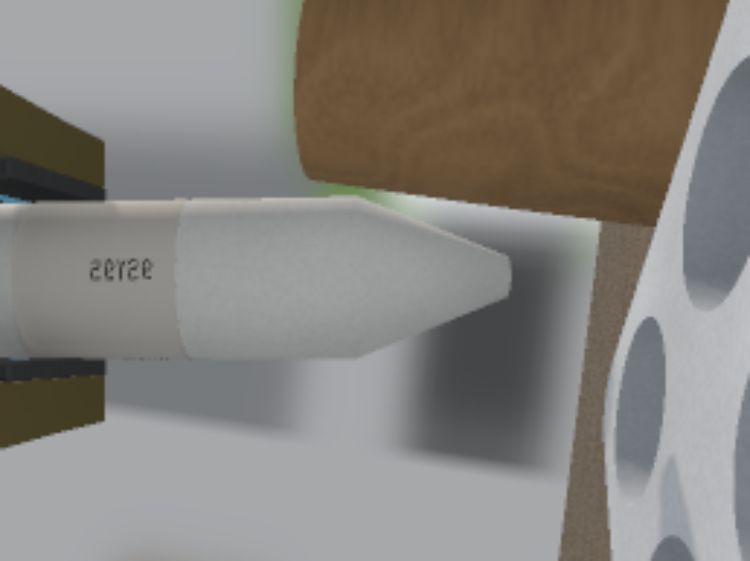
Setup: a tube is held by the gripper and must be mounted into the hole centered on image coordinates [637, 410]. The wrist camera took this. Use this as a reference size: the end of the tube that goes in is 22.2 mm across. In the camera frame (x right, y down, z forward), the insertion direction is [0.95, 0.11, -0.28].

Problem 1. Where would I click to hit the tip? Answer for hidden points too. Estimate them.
x=506, y=276
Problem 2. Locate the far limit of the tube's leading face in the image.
x=501, y=278
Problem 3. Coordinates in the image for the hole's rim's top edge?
x=649, y=316
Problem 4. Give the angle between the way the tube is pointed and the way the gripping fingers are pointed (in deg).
72.7°
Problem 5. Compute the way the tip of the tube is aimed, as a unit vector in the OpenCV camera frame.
[0.99, 0.00, -0.11]
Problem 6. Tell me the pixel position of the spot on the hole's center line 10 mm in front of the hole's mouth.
x=555, y=399
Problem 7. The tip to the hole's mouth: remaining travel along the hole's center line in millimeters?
18.2 mm
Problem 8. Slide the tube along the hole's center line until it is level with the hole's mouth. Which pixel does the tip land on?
x=655, y=289
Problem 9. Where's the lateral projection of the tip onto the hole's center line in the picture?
x=491, y=391
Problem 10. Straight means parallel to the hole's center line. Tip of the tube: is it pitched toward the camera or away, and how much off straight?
Away, 10.1°
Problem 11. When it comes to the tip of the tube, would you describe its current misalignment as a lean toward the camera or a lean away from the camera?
Away
